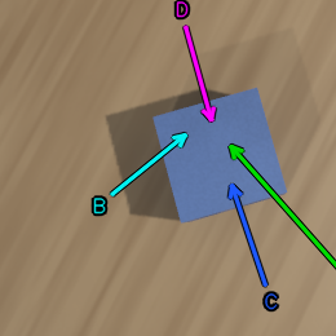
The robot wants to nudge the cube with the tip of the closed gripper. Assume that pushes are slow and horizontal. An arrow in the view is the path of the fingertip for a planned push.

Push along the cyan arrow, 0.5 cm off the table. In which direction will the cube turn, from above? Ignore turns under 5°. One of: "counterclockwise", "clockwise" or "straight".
clockwise
